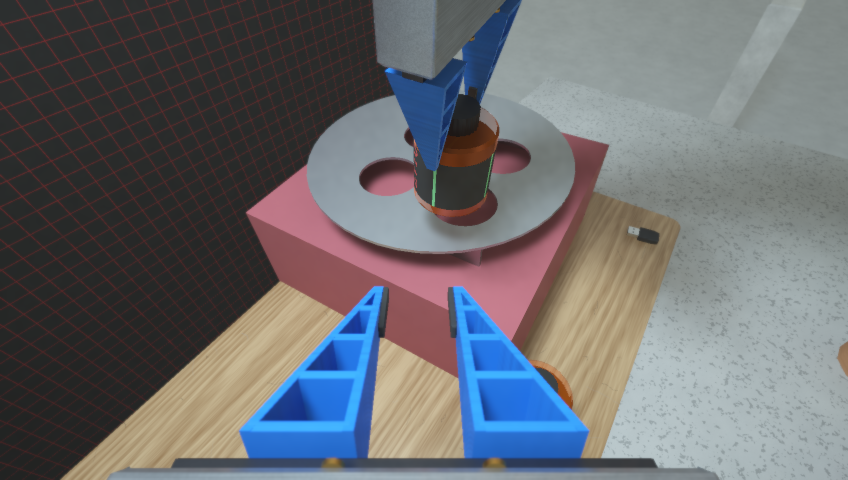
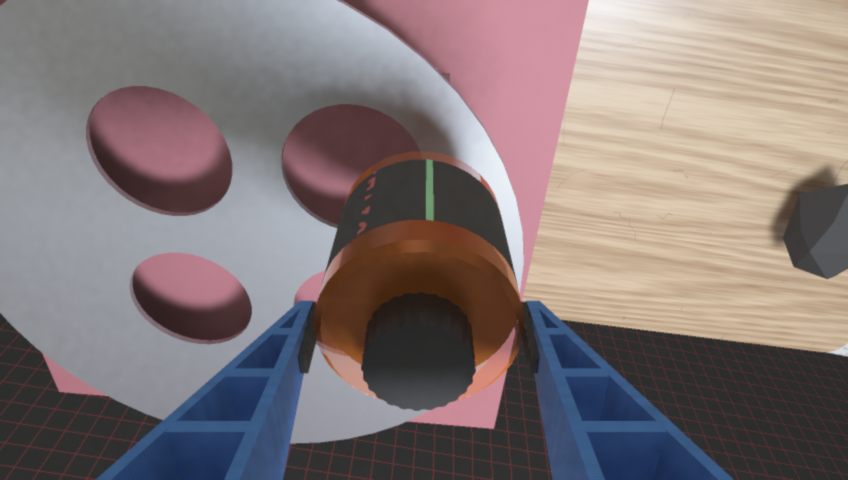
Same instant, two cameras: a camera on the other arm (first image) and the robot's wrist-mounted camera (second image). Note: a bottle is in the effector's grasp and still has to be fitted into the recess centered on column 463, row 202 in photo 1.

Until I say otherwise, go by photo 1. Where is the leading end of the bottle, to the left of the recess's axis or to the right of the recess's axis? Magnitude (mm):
Left, 10.6 mm
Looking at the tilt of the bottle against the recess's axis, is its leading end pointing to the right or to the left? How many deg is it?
Left, 3.4°
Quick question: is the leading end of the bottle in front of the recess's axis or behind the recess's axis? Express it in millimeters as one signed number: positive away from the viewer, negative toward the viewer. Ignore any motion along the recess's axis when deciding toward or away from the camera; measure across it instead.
-25.9
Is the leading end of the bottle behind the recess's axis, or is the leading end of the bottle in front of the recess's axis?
In front
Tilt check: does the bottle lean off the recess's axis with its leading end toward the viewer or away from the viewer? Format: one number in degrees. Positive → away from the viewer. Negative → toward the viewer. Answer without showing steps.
4.2
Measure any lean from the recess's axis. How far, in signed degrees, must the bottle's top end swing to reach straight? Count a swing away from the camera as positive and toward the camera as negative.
+4.2°
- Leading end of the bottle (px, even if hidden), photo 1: (450, 191)
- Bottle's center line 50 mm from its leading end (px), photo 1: (455, 134)
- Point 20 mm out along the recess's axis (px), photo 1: (464, 183)
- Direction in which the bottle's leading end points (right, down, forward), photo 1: [-0.02, 0.62, 0.79]
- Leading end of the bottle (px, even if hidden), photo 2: (421, 222)
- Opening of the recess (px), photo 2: (353, 172)
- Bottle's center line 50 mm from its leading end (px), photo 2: (419, 316)
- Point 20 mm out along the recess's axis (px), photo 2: (344, 199)
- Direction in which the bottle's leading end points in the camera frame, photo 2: [0.00, -0.50, 0.87]
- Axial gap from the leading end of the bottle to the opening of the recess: 33.5 mm
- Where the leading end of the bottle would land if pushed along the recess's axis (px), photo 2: (426, 174)
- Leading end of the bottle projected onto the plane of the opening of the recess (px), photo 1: (449, 224)
